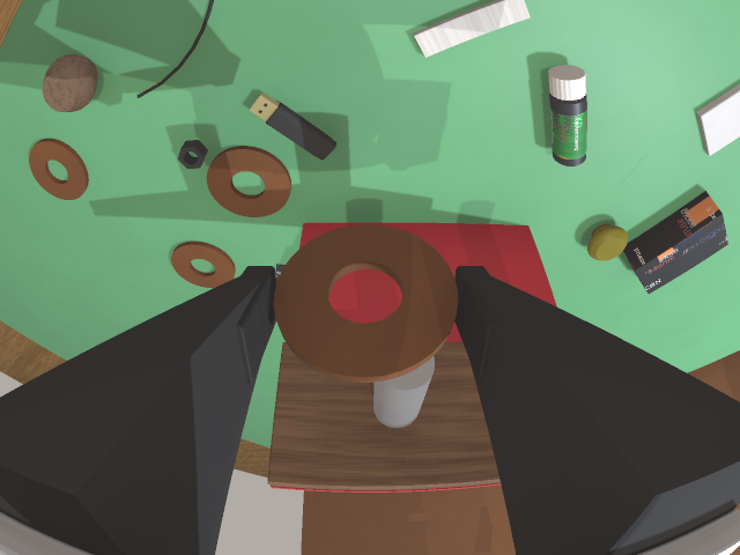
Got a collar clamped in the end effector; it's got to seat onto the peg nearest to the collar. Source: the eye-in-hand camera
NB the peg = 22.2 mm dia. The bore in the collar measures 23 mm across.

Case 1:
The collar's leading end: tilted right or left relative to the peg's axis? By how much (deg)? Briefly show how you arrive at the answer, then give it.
Leading end at [365, 298]
10 mm back along its center line: [364, 278]
If it were straight, that would be at [365, 278]
The difference has a component of 0.7 px left
At about 3.43 px/mm, that's 0.7 / 3.43 = 0.2 mm
Its rear end leans asin(0.2 / 10) = 1° that way, so its leading end points right
So: 1 degree right
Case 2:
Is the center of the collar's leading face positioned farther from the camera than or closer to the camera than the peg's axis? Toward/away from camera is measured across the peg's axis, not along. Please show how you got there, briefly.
Leading end at [365, 298], peg at [405, 362]
Gap along the axis ≈ 29.4 mm
Pushed straight on, it lands at [366, 343]
Its miss has a component of 15.8 px farther from the camera
Scale that way ≈ 2.39 px/mm
Offset = 15.8 / 2.39 = 6.6 mm
So: Farther
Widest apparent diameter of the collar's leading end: 179 px
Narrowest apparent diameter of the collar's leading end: 149 px
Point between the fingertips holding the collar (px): [365, 291]
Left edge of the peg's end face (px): [374, 359]
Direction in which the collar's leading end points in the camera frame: [0.03, 0.60, 0.80]
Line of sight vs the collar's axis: 34 degrees
